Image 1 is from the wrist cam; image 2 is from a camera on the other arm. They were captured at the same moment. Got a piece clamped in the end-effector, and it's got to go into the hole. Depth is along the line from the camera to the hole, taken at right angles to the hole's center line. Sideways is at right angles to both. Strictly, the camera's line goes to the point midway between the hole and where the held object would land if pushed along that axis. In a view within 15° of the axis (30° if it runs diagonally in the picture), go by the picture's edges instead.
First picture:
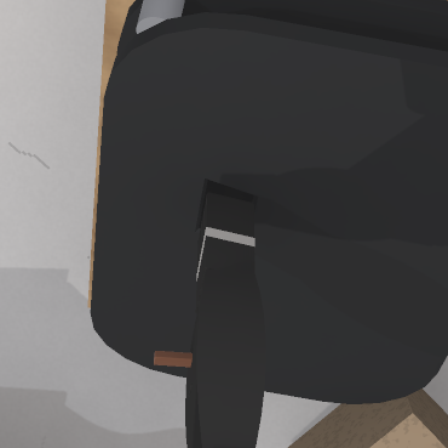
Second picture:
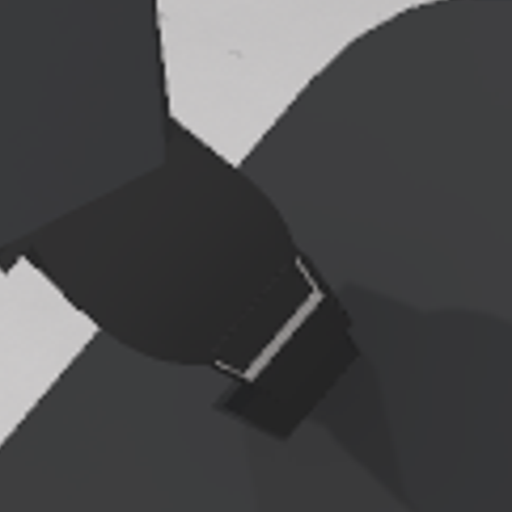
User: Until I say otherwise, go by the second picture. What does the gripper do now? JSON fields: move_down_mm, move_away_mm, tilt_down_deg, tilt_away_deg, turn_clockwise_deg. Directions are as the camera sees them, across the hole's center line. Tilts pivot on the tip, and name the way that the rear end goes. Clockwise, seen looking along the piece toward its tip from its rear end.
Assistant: {"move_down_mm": 1.9, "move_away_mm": 0.1, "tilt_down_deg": 0, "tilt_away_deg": 7, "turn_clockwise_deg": 0}
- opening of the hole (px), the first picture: (226, 210)
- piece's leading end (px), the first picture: (226, 217)
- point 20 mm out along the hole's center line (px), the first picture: (207, 335)
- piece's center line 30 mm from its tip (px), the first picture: (223, 422)
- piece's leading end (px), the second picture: (292, 339)
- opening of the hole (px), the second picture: (292, 371)
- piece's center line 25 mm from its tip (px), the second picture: (135, 219)
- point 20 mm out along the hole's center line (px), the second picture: (152, 264)
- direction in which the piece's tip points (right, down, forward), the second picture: [0.53, 0.39, 0.76]
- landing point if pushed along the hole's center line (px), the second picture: (308, 352)
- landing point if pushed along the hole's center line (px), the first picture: (228, 202)
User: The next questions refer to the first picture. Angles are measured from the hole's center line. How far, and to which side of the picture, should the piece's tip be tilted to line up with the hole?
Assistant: 7° to the right
